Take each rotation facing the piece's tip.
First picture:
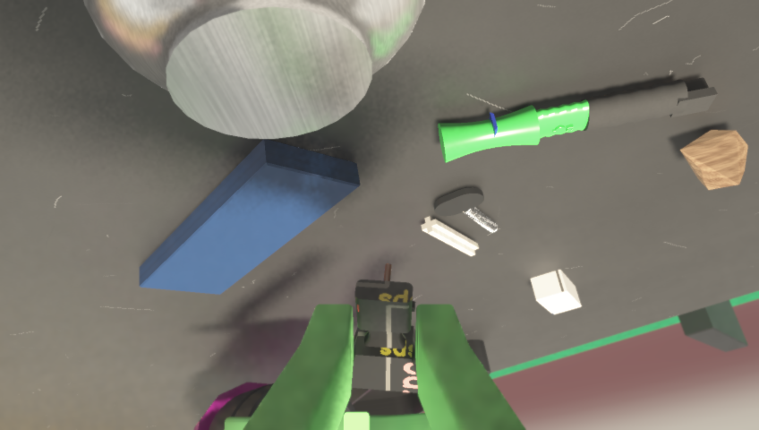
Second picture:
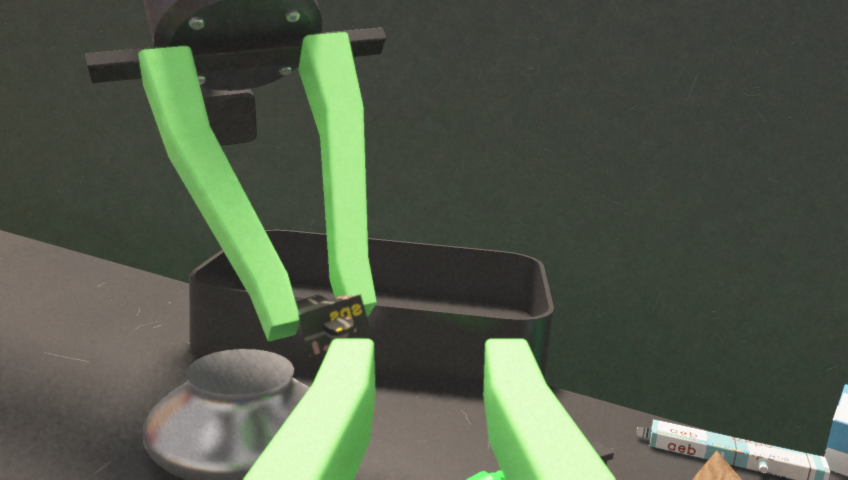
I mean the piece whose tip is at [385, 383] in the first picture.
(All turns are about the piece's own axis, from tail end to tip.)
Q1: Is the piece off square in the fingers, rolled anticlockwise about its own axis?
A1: yes

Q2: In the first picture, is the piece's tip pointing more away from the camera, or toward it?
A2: away

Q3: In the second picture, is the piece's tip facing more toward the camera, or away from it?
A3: toward
